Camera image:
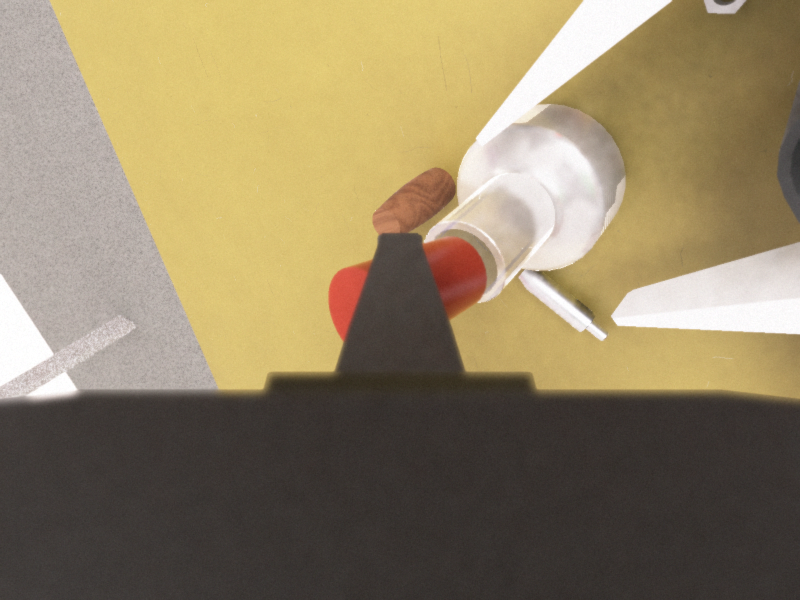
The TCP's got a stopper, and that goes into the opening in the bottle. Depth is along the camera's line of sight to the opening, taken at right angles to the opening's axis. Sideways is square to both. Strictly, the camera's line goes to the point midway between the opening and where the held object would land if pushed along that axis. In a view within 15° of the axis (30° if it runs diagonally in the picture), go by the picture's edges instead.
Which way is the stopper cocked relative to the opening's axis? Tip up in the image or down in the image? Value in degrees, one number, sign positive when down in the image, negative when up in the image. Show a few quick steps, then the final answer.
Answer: Tip at x=455, y=272
10 mm back along its center line: x=436, y=281
If it were straight, that would be at x=439, y=287
The difference has a component of 7.0 px up in the image
At about 3.15 px/mm, that's 7.0 / 3.15 = 2.2 mm
Its rear end leans asin(2.2 / 10) = 13° that way, so its tip points down in the image
Final answer: 13
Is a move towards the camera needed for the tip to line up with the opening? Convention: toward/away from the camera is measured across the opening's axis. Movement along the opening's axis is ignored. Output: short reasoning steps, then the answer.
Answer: Tip at x=455, y=272, opening at x=462, y=263
Gap along the axis ≈ 10.5 mm
Pushed straight in, it lands at x=470, y=257
Its miss has a component of 10.4 px towards the camera
Scale that way ≈ 2.16 px/mm
Offset = 10.4 / 2.16 = 4.8 mm
Final answer: no
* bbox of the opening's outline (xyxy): [429, 229, 497, 296]
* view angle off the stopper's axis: 41°
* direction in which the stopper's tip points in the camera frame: [0.67, -0.32, 0.67]
